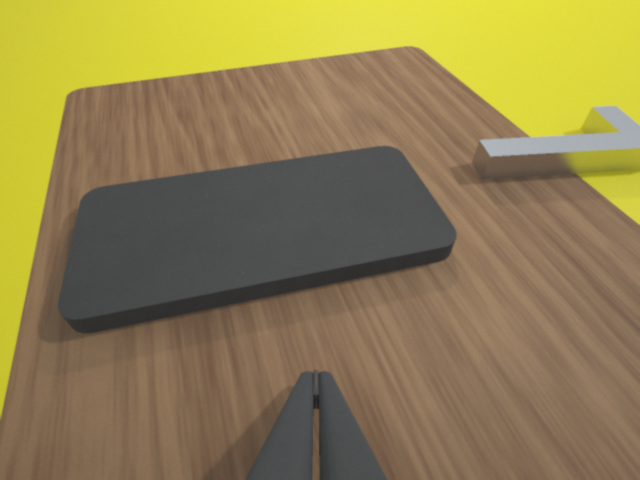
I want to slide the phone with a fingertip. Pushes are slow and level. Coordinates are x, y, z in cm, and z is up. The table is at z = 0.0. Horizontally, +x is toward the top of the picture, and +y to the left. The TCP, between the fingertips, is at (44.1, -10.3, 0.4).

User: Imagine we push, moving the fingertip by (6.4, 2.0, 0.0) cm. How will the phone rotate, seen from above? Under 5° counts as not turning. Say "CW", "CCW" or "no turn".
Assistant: no turn

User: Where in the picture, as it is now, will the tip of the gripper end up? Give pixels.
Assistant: (272, 238)

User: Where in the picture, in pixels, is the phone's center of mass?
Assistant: (263, 222)

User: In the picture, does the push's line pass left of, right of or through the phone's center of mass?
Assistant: Through it
